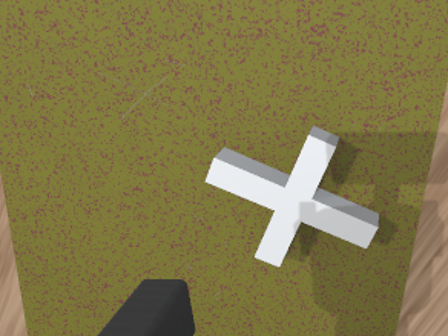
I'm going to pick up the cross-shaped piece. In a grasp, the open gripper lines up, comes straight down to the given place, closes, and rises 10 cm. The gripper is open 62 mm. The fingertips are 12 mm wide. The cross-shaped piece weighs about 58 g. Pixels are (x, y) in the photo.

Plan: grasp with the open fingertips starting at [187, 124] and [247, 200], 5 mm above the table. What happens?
It slips out as the fingers close.
